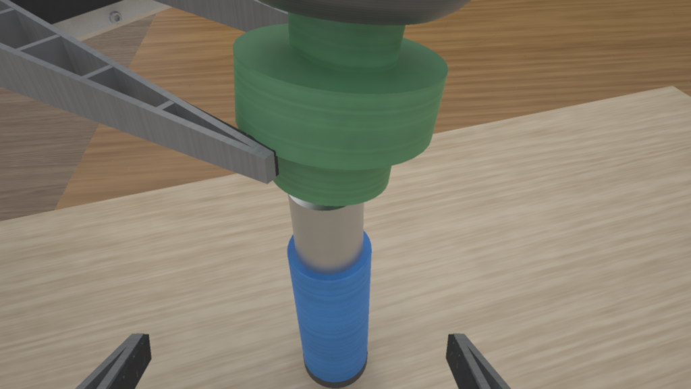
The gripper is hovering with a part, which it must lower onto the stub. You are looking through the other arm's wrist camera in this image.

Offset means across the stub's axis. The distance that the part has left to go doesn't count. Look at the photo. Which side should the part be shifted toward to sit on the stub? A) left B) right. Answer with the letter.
A

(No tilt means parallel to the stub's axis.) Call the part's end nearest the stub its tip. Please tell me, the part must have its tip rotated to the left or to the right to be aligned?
To the right.

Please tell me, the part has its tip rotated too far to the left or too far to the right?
Too far to the left.

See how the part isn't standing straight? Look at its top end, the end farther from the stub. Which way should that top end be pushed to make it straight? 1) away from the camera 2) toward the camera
2

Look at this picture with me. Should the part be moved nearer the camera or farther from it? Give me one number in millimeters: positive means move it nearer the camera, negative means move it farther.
-9 mm
